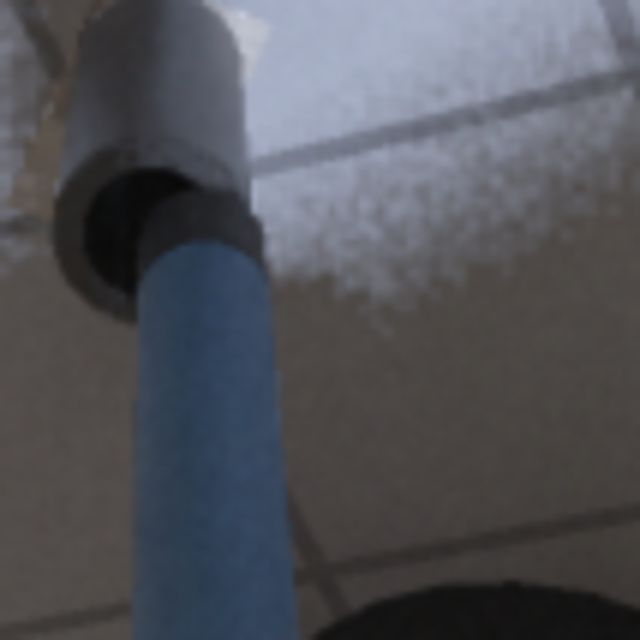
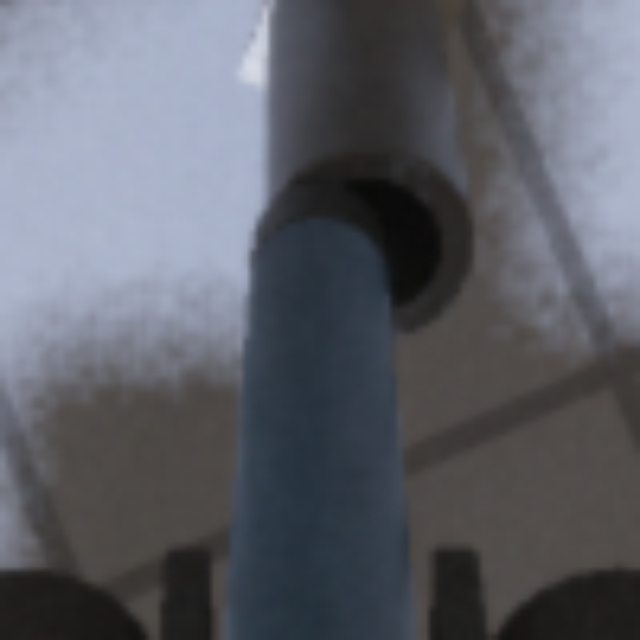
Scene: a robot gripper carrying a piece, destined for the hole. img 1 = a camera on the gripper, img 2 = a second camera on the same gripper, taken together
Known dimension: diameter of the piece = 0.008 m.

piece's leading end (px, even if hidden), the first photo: (202, 241)
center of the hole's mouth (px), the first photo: (152, 233)
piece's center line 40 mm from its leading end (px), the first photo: (212, 550)
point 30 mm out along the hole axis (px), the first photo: (145, 393)
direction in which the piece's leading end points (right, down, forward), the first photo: [-0.01, -0.38, 0.93]
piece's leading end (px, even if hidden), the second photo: (318, 243)
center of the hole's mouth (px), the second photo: (369, 246)
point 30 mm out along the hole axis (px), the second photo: (384, 457)
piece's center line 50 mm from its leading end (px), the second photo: (319, 527)
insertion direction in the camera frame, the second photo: [0.00, -0.25, 0.97]
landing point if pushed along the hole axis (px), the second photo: (318, 240)
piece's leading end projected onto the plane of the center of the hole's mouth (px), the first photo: (202, 239)
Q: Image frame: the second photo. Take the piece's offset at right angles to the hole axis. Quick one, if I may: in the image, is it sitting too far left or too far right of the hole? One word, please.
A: left
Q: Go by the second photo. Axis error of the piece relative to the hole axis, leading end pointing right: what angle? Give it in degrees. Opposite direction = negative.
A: 0
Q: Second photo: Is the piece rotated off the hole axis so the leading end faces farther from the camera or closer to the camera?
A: farther
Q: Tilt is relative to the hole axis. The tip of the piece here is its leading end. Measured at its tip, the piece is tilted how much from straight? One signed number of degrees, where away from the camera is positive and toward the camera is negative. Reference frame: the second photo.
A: +6°
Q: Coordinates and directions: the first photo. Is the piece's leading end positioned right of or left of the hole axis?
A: right
